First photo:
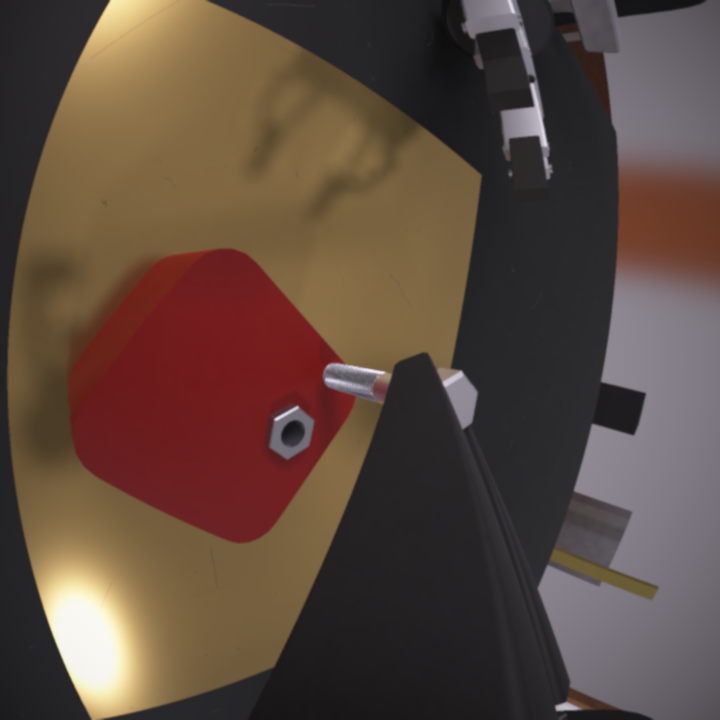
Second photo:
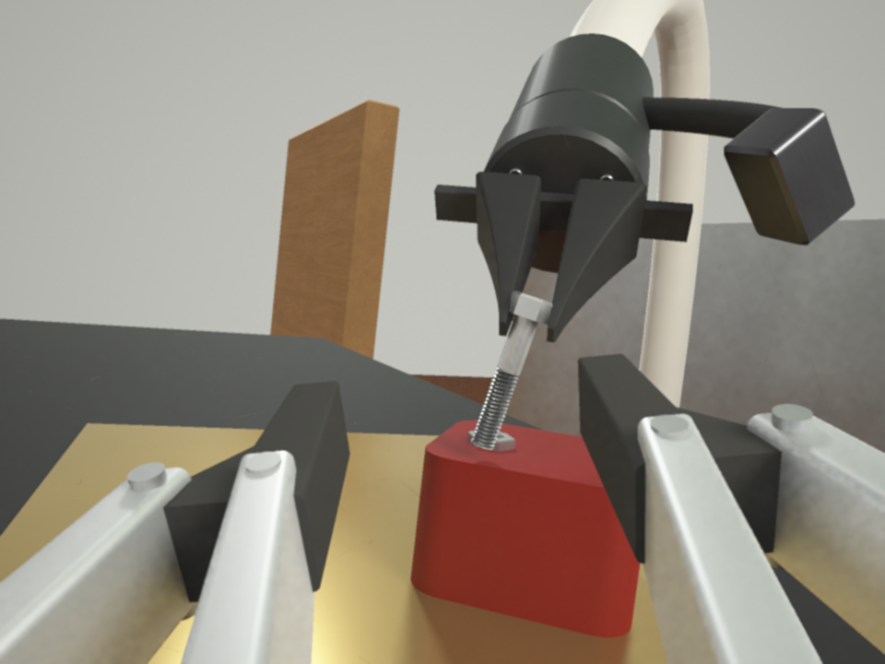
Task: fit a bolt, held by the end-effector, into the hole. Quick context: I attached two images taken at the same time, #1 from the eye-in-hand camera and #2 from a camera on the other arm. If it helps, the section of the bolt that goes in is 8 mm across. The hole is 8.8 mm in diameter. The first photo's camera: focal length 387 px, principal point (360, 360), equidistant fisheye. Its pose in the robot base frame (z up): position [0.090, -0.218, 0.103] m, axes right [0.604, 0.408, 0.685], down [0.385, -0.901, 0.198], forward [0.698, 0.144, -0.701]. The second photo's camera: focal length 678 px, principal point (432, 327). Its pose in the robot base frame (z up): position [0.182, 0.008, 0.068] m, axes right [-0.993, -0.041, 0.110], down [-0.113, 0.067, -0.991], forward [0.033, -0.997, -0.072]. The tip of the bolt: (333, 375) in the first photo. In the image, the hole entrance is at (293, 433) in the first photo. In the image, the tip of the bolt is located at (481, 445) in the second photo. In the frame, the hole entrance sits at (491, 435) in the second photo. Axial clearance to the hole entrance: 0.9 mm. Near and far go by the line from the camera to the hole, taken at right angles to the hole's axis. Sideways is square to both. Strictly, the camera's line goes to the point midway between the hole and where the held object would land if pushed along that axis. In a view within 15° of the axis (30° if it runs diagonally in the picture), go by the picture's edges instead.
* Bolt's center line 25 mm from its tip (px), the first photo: (382, 387)
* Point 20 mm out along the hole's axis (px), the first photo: (336, 459)
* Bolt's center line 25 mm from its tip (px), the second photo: (507, 373)
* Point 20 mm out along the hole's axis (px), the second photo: (498, 379)
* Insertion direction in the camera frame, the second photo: [-0.11, 0.99, 0.07]
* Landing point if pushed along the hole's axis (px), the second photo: (481, 448)
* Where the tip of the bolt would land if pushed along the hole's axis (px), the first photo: (331, 374)
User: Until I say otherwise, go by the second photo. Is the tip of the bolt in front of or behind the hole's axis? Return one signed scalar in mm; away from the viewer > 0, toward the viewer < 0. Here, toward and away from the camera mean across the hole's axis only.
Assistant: -21.4
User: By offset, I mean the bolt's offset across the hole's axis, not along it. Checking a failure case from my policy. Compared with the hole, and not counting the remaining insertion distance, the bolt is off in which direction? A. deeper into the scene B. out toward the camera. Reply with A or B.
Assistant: B
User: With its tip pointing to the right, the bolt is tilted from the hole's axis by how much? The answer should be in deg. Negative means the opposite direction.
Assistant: -12.5
